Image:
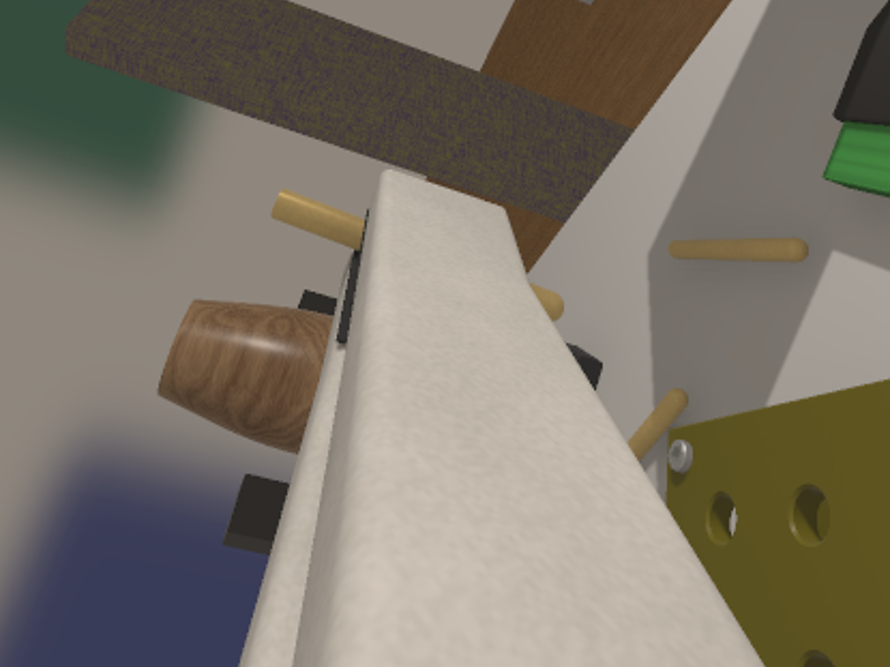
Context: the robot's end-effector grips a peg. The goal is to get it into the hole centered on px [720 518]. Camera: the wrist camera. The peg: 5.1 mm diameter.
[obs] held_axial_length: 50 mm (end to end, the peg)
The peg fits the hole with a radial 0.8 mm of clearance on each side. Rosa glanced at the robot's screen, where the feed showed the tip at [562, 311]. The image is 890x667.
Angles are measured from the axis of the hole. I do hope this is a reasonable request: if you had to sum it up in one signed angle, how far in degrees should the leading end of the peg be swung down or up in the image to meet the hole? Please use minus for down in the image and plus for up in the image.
+4°
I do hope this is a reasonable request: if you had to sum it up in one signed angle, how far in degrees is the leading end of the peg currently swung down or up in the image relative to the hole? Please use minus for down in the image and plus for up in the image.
-4°
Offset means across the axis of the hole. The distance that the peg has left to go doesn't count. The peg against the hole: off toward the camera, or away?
away
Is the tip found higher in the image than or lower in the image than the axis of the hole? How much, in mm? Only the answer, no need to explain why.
Higher, 24.0 mm
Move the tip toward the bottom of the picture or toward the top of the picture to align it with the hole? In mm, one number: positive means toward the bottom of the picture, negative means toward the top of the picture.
24.0
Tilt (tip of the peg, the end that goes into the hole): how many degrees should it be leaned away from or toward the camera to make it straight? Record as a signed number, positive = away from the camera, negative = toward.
6°
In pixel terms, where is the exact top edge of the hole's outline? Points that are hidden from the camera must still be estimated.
[724, 495]
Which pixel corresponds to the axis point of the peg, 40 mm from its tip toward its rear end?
[335, 225]
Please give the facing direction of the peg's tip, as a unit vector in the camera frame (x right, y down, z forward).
[0.93, 0.37, 0.07]
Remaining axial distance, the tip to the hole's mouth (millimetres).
30.3 mm
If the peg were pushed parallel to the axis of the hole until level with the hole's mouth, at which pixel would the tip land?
[720, 360]
